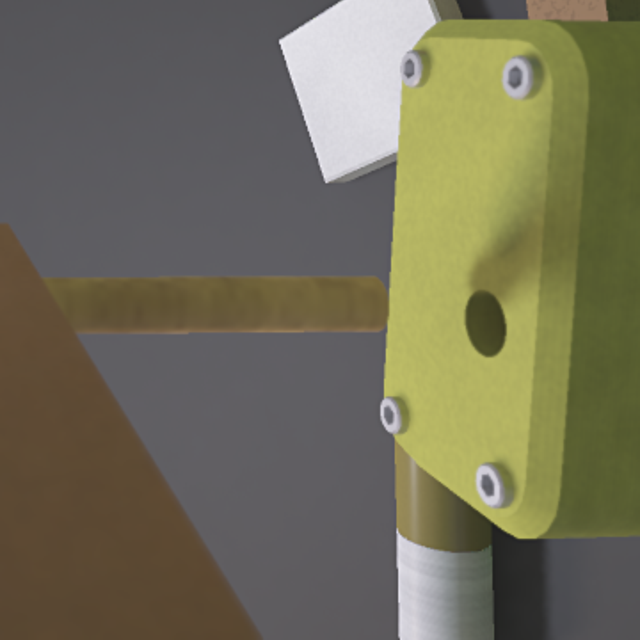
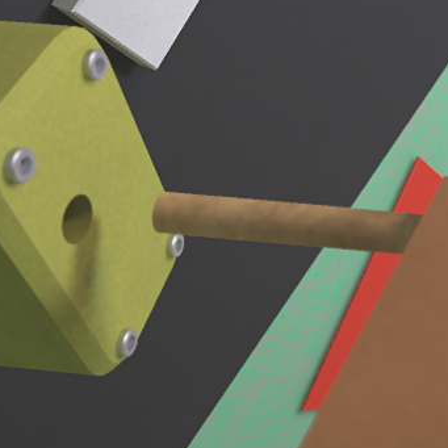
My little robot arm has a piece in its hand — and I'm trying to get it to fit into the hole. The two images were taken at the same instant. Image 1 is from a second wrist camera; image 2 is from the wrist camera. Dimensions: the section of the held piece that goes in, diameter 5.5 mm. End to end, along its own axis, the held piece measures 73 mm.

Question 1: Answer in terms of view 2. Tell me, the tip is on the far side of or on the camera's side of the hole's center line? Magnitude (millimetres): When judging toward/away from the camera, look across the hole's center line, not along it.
2.8 mm to the far side
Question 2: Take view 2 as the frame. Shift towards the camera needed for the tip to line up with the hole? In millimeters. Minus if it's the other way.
+2.8
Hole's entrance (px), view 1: (485, 323)
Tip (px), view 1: (374, 303)
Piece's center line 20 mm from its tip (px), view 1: (183, 304)
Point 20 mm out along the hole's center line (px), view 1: (292, 324)
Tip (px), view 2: (162, 212)
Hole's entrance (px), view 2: (77, 219)
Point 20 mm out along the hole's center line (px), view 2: (225, 232)
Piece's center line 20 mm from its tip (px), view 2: (307, 225)
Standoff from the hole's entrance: 9.8 mm
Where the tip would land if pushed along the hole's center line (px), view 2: (92, 206)
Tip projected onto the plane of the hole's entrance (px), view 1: (466, 303)
